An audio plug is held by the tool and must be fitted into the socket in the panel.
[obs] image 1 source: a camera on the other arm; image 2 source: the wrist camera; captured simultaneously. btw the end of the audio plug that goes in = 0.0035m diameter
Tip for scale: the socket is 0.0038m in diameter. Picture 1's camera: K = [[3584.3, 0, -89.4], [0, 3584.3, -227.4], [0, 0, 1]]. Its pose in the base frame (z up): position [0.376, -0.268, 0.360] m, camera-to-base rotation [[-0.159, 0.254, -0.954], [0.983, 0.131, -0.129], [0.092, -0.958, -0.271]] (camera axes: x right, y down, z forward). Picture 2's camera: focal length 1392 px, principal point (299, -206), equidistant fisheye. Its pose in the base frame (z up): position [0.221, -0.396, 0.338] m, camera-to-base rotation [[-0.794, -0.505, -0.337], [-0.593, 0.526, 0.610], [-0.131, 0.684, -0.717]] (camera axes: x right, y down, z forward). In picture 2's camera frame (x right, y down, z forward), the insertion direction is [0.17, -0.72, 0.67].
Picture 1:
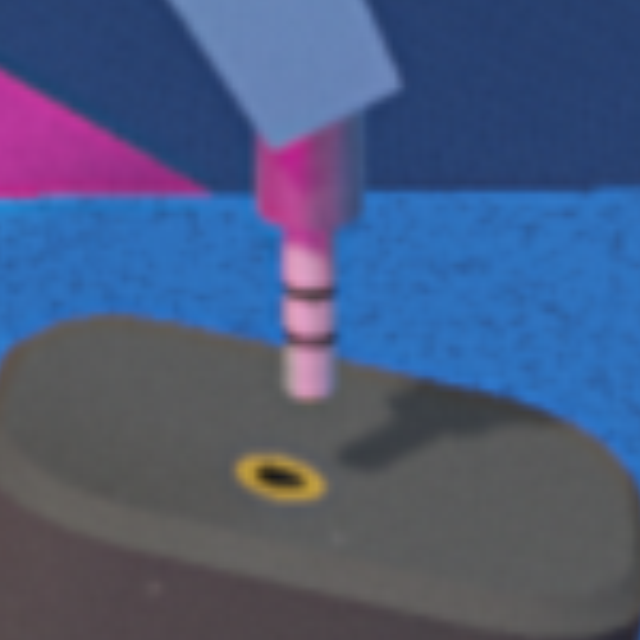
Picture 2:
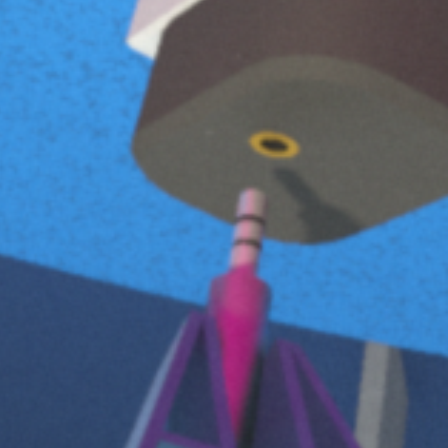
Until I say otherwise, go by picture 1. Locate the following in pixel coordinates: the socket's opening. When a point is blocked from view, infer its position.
(280, 478)

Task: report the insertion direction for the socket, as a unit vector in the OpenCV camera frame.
[-0.16, 0.95, 0.28]

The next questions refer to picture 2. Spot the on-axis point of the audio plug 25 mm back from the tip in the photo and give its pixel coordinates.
(229, 371)

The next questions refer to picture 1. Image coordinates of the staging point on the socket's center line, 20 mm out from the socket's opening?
(336, 218)

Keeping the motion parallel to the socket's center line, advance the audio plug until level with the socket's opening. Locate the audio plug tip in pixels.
(290, 485)

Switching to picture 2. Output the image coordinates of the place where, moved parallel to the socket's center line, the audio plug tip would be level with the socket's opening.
(265, 144)

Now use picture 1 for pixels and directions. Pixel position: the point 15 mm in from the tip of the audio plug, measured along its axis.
(310, 193)

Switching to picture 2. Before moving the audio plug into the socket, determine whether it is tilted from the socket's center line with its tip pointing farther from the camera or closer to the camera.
farther

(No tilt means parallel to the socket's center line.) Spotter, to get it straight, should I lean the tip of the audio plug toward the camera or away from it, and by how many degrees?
Toward the camera, 10.9°

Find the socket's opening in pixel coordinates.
(274, 145)

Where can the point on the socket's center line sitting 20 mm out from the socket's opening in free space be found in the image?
(243, 290)

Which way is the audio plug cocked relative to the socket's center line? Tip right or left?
left

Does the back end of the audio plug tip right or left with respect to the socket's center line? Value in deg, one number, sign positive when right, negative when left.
3.2

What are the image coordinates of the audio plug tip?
(254, 195)

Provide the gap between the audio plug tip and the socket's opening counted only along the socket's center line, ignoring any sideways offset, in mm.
7 mm

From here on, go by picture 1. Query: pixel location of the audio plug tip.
(310, 393)
